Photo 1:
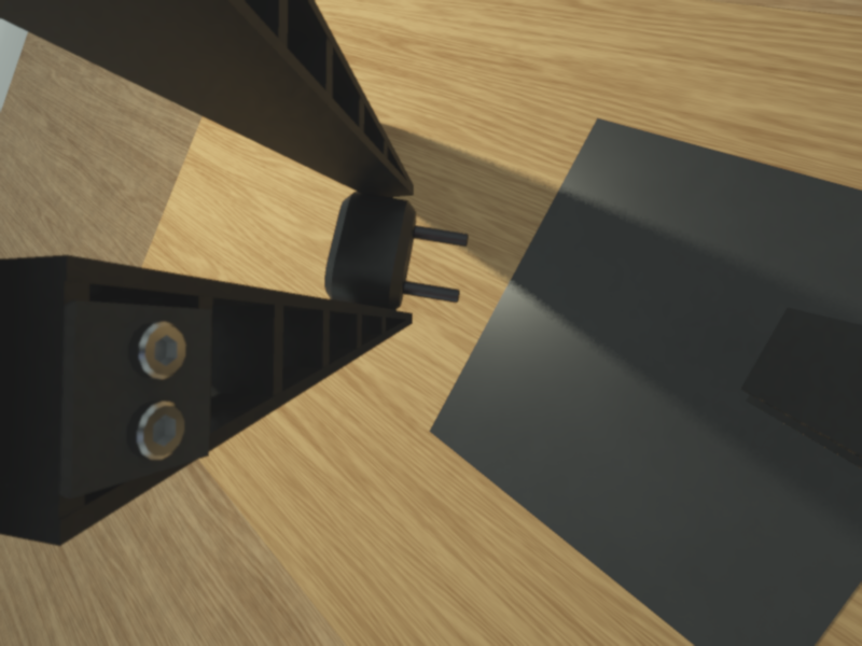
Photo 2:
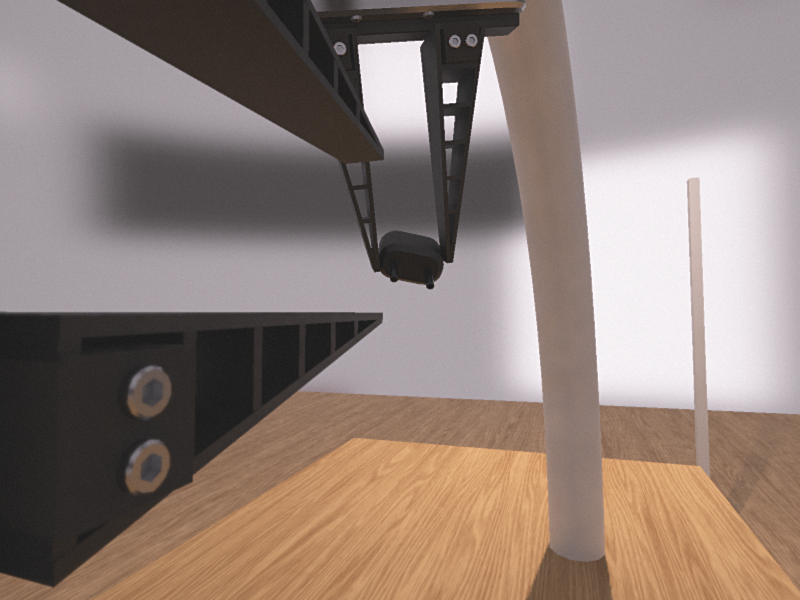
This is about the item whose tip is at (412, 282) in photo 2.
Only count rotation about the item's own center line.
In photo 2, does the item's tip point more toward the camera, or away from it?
Toward
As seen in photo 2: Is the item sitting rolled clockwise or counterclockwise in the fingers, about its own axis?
Clockwise
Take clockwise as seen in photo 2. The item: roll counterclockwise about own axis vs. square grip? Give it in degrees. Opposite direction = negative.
-16
